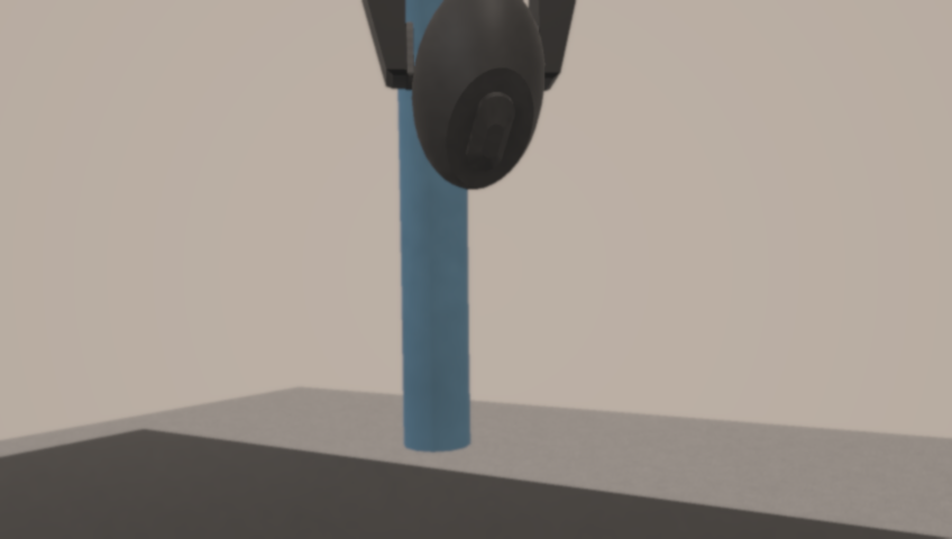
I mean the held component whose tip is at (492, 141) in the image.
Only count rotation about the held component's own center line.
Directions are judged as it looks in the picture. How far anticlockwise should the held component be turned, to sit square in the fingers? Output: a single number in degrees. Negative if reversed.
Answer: 10

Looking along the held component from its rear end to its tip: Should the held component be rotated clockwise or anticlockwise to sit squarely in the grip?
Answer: Clockwise

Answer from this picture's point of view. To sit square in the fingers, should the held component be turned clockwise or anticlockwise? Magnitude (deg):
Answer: 10° anticlockwise

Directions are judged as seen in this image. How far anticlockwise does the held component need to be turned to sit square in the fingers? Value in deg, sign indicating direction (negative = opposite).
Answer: 10
